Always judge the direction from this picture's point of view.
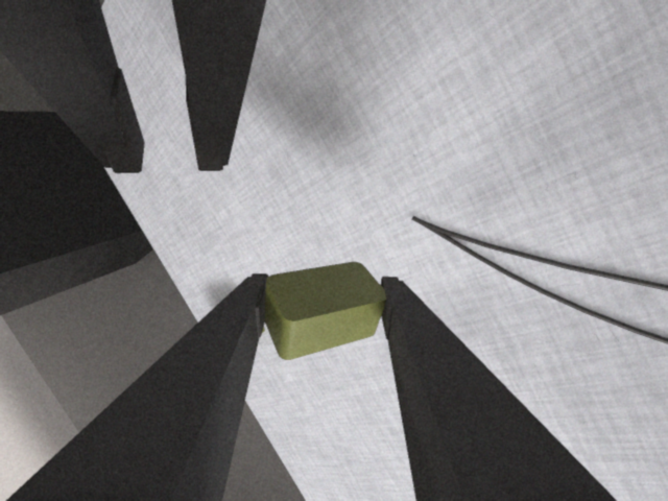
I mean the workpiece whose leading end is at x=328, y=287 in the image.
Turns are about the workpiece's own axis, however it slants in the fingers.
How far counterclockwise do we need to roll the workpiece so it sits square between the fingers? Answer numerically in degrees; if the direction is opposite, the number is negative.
-26
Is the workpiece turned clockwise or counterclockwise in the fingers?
Counterclockwise
